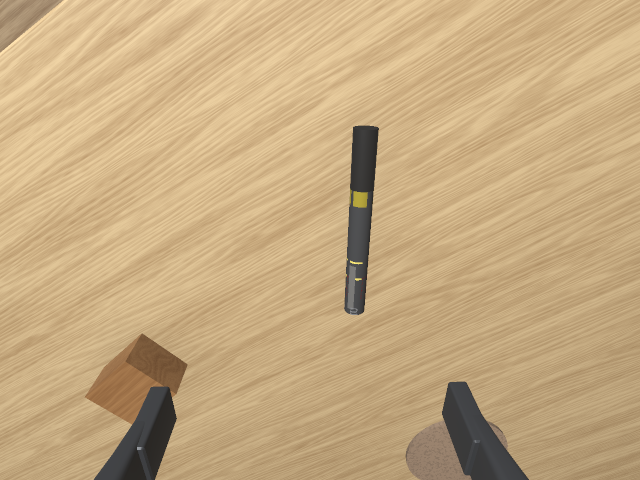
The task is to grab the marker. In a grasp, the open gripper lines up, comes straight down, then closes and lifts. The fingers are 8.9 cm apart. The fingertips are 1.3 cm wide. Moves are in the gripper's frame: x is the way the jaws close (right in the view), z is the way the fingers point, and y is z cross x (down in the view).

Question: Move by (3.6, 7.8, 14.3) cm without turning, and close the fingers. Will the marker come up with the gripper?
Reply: No
